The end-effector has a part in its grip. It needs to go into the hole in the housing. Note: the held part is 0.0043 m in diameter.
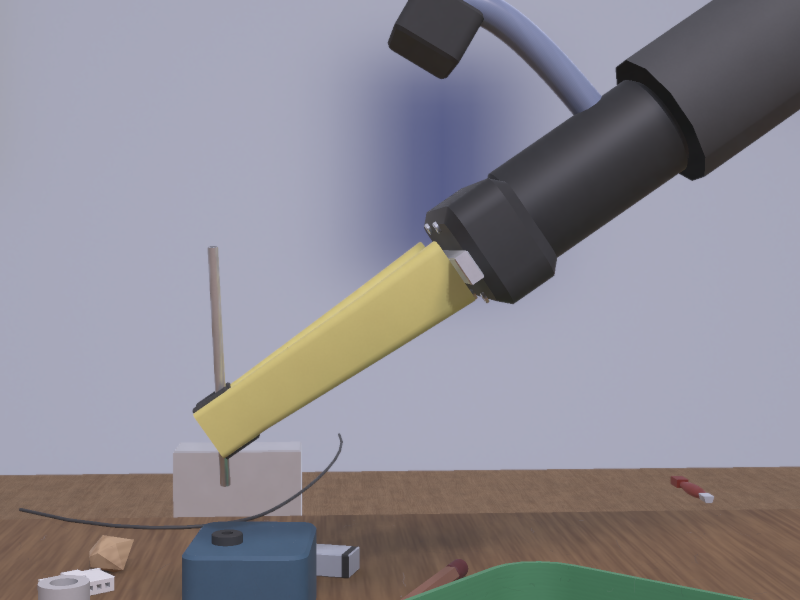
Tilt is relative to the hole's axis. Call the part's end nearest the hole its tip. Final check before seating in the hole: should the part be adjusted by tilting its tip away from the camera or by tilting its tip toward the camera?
It should be adjusted by tilting its tip 11° toward the camera.

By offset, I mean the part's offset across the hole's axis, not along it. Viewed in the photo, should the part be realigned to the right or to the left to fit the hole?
Right

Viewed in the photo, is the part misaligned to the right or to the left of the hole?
Left

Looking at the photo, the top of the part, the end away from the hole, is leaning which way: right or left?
left

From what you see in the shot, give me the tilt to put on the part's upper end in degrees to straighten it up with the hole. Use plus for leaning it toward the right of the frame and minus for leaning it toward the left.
3°

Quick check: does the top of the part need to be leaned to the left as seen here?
No.
